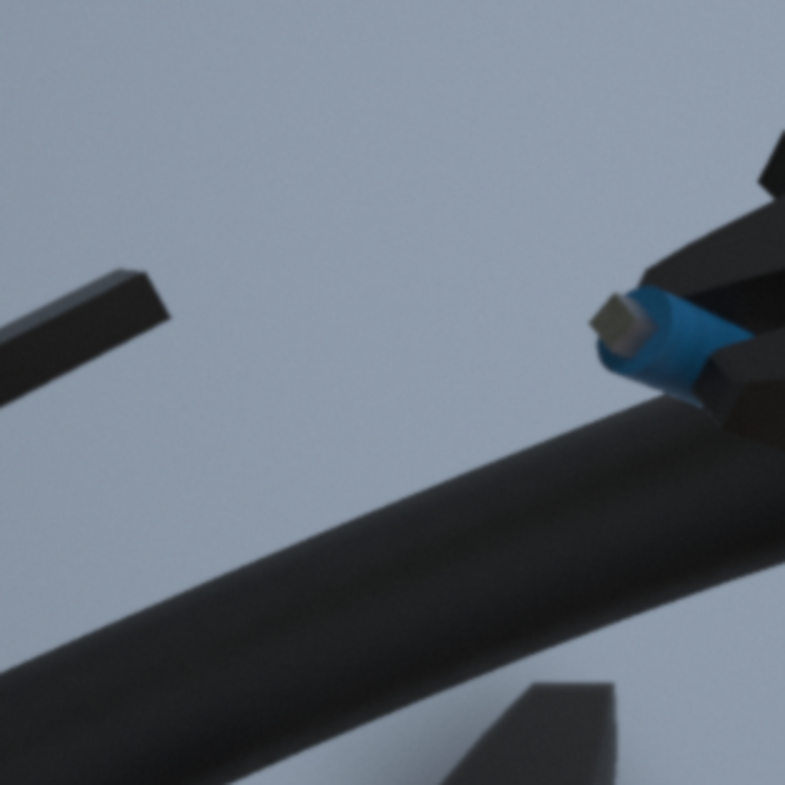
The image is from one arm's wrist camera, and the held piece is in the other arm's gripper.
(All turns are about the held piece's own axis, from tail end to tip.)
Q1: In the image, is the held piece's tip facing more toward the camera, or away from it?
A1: Toward
